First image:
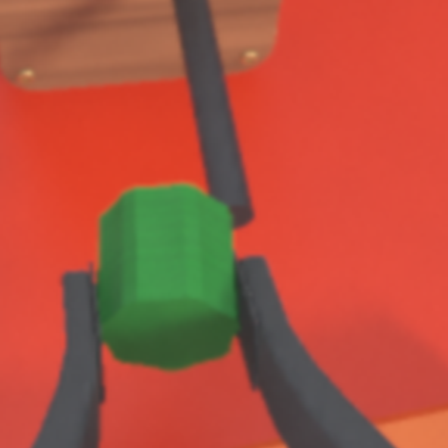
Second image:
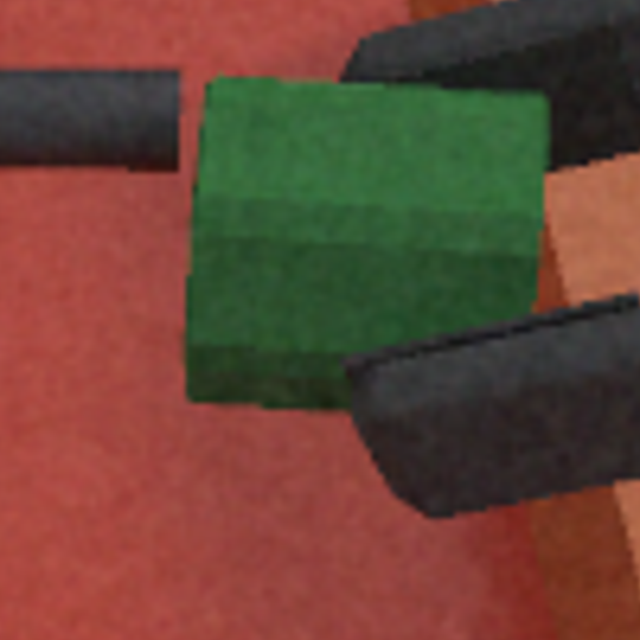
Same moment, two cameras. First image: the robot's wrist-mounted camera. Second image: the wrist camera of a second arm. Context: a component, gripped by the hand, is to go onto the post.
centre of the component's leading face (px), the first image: (164, 222)
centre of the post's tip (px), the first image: (233, 218)
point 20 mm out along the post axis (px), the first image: (255, 325)
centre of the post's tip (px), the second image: (179, 119)
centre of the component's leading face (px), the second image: (198, 235)
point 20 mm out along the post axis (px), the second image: (487, 121)
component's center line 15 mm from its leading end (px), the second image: (438, 251)
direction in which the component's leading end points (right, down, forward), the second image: [-0.99, -0.08, 0.13]
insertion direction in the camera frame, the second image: [-1.00, -0.01, 0.05]
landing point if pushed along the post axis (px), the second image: (180, 235)
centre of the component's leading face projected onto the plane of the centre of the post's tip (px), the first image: (163, 217)

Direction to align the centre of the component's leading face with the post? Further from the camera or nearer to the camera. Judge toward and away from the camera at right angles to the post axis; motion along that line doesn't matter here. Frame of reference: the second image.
further

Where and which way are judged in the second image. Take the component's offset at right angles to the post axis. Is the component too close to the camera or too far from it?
Too close

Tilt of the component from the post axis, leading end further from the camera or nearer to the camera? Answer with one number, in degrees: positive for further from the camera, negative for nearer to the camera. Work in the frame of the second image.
5

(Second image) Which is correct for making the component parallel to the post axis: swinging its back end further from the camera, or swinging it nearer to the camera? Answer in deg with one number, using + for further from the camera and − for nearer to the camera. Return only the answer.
5

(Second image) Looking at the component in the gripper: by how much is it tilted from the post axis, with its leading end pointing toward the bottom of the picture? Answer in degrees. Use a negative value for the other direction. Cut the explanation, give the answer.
-3

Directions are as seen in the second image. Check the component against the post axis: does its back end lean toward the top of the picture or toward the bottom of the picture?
down

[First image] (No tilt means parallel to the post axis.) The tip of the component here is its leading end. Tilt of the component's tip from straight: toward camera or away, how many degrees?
Away, 2°
